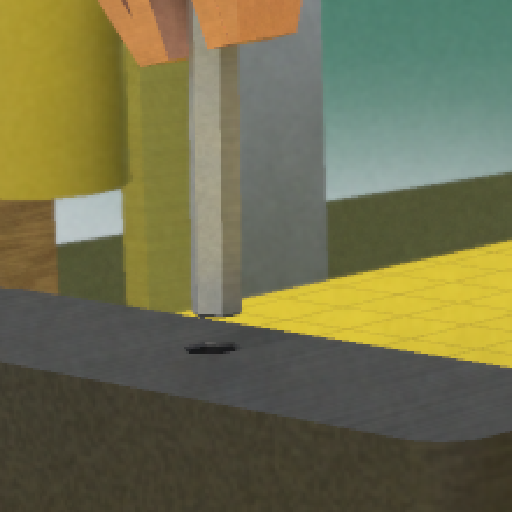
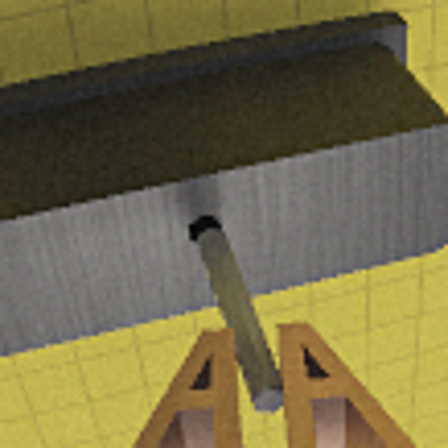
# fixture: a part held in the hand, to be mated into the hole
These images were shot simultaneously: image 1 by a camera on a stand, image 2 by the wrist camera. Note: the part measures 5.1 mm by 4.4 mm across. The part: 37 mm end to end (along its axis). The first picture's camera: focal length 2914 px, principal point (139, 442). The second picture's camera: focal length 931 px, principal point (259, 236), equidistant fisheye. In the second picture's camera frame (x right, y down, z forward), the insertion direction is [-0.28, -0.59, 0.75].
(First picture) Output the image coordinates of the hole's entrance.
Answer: (212, 348)

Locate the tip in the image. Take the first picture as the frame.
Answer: (216, 314)

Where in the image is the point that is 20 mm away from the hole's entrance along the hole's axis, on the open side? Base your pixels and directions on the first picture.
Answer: (205, 145)

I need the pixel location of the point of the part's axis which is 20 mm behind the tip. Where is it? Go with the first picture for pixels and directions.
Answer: (213, 110)

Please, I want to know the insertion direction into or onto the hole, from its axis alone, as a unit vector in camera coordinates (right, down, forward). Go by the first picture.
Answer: [0.04, 0.97, 0.23]

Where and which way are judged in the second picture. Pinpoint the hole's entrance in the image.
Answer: (205, 229)

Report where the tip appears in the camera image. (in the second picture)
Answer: (211, 239)

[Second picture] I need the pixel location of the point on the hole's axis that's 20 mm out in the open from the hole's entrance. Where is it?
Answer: (237, 311)

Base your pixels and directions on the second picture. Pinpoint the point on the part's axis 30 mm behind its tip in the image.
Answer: (257, 366)

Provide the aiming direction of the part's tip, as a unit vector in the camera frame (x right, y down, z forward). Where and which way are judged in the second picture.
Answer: [-0.25, -0.55, 0.79]

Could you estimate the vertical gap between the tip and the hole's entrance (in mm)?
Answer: 3.3 mm

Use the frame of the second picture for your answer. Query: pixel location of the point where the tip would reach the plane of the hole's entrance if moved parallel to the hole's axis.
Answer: (206, 227)

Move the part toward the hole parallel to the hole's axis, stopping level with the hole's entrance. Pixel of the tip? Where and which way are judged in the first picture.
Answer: (217, 347)

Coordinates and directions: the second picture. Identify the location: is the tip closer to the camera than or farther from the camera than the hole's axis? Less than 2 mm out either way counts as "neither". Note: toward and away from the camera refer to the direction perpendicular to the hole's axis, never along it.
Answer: neither

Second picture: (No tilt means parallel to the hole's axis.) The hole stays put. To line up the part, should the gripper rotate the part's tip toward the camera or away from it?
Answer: Rotate the tip 4° toward the camera.

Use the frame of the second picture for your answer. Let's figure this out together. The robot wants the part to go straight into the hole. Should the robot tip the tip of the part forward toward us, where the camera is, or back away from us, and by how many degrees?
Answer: Forward toward us, 4 degrees.

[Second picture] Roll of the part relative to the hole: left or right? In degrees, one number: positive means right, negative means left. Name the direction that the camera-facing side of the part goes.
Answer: 0

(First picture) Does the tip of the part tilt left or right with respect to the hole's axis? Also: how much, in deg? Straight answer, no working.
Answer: left, 1°
